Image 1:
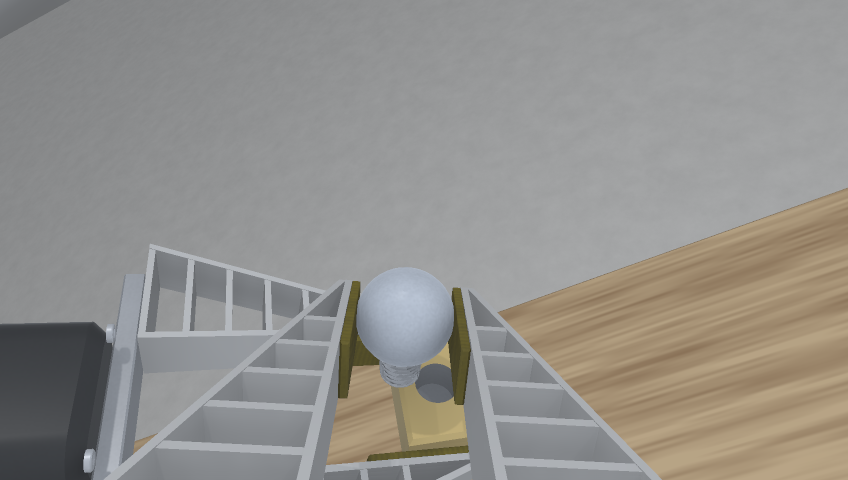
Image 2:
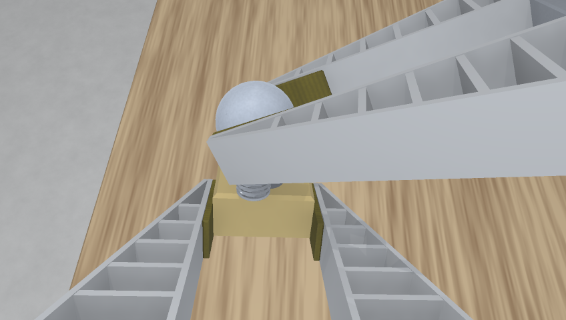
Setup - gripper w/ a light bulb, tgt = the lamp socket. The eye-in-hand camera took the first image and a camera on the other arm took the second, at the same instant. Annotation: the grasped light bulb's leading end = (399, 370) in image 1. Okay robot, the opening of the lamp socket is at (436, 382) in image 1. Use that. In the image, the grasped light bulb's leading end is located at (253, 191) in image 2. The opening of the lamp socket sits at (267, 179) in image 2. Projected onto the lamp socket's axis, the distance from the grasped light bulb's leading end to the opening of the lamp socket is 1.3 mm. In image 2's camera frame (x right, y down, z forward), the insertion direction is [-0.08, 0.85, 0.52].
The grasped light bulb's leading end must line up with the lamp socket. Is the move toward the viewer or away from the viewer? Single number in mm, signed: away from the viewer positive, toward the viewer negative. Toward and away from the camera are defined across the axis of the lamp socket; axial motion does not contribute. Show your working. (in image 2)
Image 2: leading end at (253, 191), lamp socket at (267, 179)
Image 1: leading end at (399, 370), lamp socket at (436, 382)
Let g be the gap along the axis, d the offset away from image 2's camera, and s the offset to the right in image 2
s ≈ -4.6 mm
In image 2 it looks -4.6 mm out along the axis: 0.83 g + 0.56 d + 0.01 s = -4.6
In image 1 it looks -11.2 mm across the axis (right is positive): 0.94 d + 0.35 s = -11.2
Solving: g = 1.4 mm, d = -10.2 mm
Answer: 10.2
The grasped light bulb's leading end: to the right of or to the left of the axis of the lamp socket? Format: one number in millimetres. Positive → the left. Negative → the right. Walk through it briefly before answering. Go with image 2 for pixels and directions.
Leading end at (253, 191), lamp socket at (267, 179)
Gap along the axis ≈ 1.3 mm
Pushed straight in, it lands at (253, 194)
Its miss has a component of 12.9 px to the left
Scale that way ≈ 2.79 px/mm
Offset = 12.9 / 2.79 = 4.6 mm
Answer: 4.6
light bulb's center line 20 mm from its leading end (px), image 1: (403, 331)
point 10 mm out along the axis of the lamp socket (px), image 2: (268, 155)
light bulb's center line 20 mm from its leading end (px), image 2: (255, 141)
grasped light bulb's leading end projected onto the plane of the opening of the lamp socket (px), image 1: (399, 372)
